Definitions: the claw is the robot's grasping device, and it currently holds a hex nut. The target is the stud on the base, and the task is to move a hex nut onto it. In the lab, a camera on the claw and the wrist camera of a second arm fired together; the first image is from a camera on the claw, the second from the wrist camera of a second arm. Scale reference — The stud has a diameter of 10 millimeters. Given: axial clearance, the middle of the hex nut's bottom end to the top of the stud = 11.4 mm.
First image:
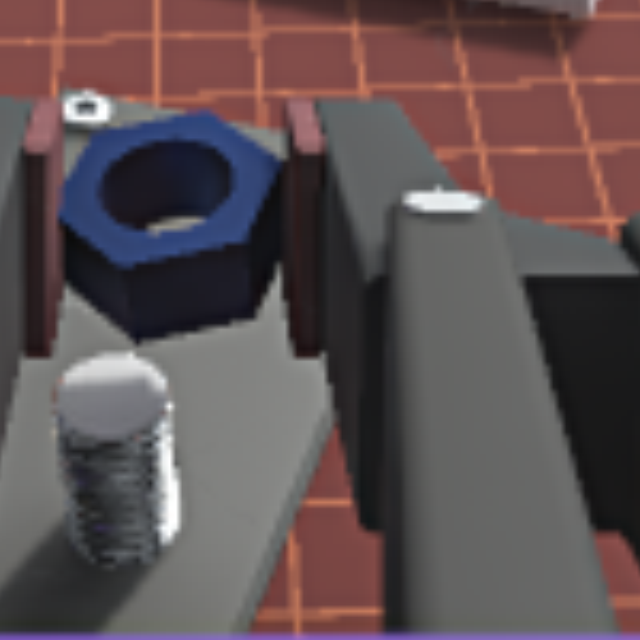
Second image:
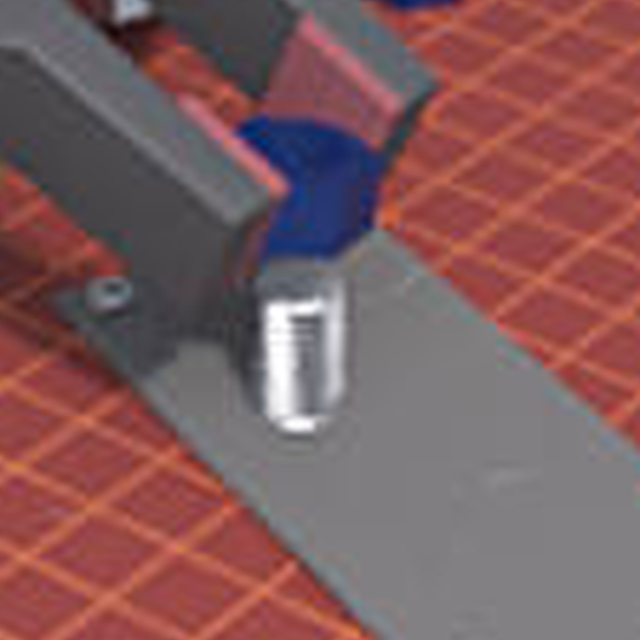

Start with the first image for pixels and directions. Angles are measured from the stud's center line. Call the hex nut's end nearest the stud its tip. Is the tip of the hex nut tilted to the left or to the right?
The tip is tilted to the right.

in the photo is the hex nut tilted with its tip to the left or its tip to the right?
right

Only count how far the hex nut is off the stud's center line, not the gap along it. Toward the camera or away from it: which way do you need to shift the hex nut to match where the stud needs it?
Toward
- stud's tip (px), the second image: [299, 283]
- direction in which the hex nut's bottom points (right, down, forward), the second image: [-0.09, 0.81, 0.59]
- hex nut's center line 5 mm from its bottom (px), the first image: [171, 217]
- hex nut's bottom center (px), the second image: [289, 224]
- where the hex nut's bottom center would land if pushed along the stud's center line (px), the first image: [186, 364]

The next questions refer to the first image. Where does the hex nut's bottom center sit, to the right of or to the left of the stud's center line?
right
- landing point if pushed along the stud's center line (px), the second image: [287, 316]
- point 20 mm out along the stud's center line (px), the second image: [303, 120]
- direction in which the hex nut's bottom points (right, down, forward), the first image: [0.13, 0.80, 0.58]
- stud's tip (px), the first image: [111, 395]
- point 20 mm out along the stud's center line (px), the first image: [94, 211]
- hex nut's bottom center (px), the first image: [180, 264]
